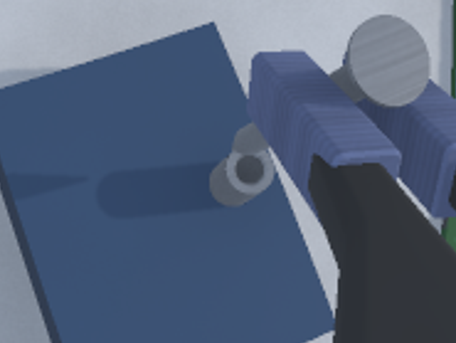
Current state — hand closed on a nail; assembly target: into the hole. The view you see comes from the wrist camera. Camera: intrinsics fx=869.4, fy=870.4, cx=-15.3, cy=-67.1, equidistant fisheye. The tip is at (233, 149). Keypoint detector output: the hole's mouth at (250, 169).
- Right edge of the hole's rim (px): (264, 168)
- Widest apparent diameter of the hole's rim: 29 px
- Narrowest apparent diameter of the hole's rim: 28 px
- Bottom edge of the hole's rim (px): (251, 183)
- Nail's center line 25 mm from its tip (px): (283, 122)
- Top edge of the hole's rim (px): (249, 154)
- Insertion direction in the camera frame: [0.00, 0.47, 0.88]
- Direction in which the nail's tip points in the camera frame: [-0.06, 0.40, 0.91]
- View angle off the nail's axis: 21°
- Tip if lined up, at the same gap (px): (253, 167)
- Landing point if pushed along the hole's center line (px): (231, 151)

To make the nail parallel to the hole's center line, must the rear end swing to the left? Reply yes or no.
Yes

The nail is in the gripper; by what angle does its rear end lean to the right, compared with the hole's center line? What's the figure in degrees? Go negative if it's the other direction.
+3

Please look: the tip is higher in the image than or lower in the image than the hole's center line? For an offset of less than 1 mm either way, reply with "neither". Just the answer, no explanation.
Higher

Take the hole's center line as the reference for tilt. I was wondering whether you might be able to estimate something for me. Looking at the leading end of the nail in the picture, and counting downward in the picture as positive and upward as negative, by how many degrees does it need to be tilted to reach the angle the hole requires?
+4°

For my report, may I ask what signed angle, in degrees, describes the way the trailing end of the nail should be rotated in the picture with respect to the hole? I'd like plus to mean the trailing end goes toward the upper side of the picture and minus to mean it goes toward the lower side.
+4°
